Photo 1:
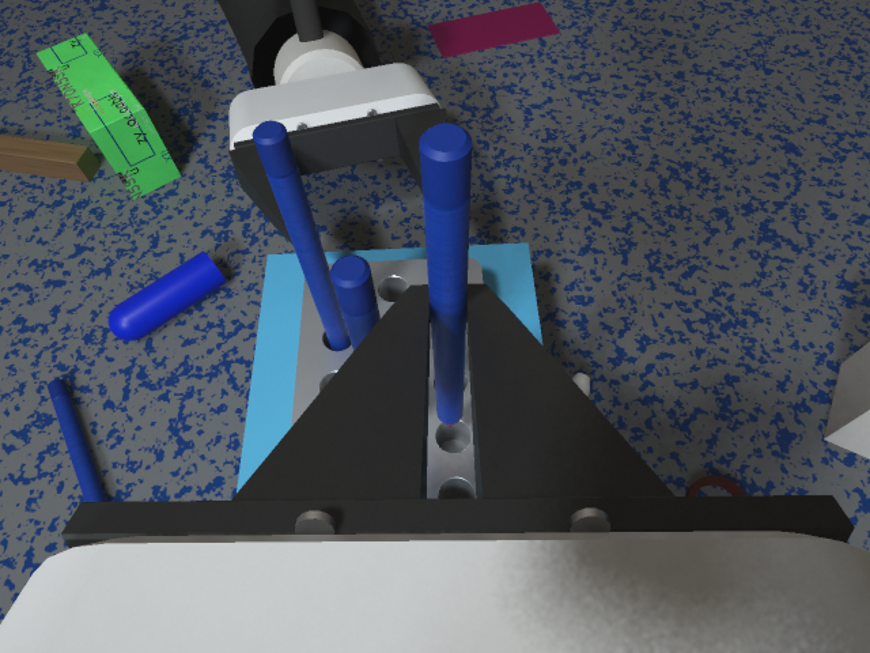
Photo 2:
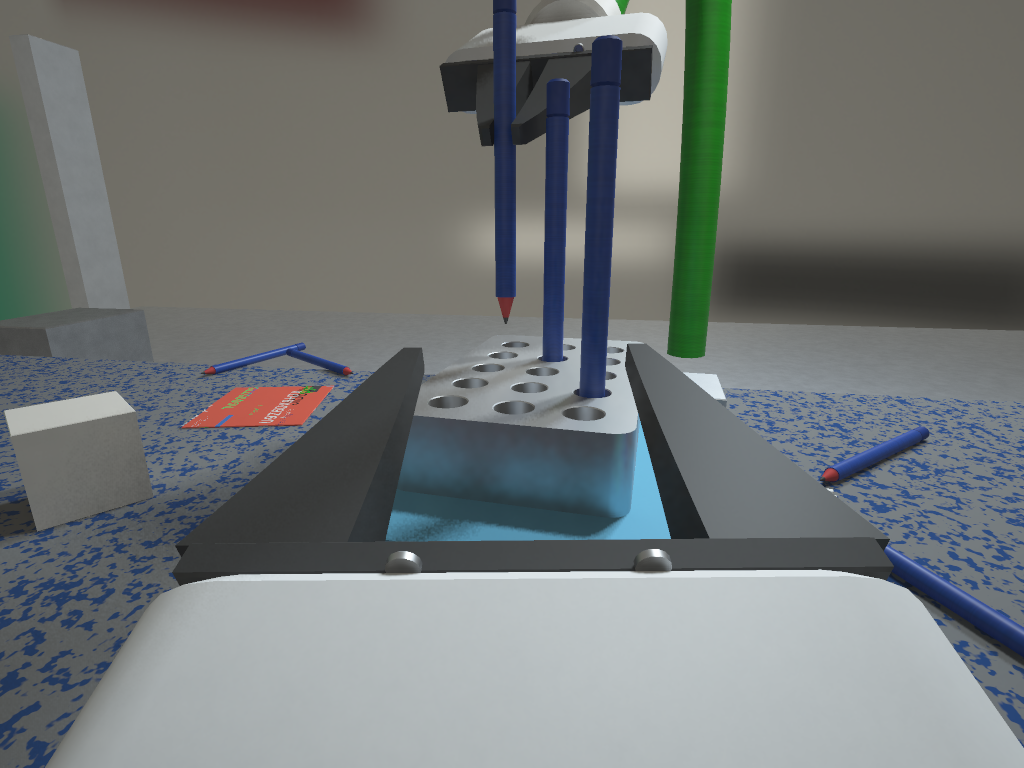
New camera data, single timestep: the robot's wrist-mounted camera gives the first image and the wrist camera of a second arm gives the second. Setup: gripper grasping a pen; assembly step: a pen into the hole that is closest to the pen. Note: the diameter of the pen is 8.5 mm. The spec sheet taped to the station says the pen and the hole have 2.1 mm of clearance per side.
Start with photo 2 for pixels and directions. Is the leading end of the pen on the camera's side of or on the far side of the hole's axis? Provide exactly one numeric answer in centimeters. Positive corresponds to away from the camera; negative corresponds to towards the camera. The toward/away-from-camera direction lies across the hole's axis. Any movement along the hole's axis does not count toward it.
0.07
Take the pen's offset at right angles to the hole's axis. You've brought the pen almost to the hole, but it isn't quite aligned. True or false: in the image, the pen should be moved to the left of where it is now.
True
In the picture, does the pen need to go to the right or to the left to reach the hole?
It needs to go to the left.
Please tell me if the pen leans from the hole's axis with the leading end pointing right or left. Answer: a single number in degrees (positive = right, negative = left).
0
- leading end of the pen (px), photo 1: [450, 425]
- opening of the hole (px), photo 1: [453, 435]
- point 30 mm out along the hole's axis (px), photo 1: [453, 403]
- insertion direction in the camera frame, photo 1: [0.03, 0.50, 0.86]
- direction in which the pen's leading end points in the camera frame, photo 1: [0.03, 0.50, 0.86]
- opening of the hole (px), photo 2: [502, 355]
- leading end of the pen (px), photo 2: [505, 323]
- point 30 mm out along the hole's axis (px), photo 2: [502, 284]
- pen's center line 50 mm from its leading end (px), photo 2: [505, 199]
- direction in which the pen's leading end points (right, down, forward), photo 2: [0.00, 0.96, 0.29]
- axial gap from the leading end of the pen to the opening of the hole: 1.34 cm
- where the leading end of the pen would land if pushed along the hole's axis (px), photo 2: [506, 354]
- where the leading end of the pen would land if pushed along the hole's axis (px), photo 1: [450, 438]
